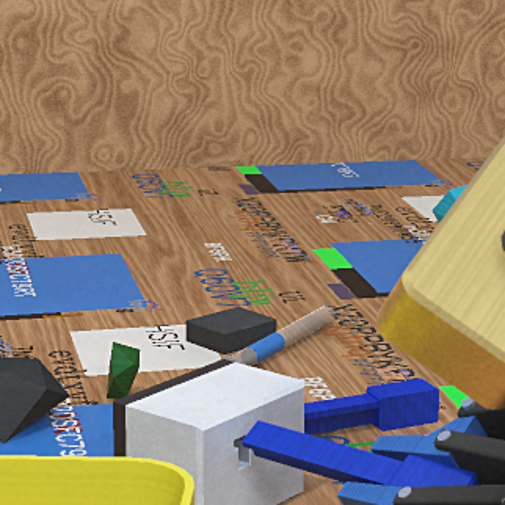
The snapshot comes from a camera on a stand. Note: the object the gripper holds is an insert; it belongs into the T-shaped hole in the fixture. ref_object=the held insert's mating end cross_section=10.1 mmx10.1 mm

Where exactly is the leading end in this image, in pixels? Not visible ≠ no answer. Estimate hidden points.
[254, 440]

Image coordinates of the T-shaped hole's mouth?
[244, 451]

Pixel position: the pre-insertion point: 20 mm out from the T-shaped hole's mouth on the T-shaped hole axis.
[291, 465]

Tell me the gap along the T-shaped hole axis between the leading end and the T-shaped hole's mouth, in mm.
4

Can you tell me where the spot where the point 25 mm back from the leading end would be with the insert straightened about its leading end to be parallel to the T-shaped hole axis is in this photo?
[313, 458]

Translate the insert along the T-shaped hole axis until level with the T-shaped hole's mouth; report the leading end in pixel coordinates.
[245, 438]

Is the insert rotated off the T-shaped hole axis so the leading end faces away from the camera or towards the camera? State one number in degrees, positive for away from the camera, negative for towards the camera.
0

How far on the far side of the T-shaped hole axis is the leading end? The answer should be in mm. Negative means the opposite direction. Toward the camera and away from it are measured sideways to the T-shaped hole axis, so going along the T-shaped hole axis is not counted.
-2

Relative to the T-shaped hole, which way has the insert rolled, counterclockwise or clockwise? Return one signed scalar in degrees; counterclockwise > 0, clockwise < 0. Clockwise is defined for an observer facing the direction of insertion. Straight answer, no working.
30

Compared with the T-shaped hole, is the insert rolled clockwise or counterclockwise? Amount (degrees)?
30 degrees counterclockwise
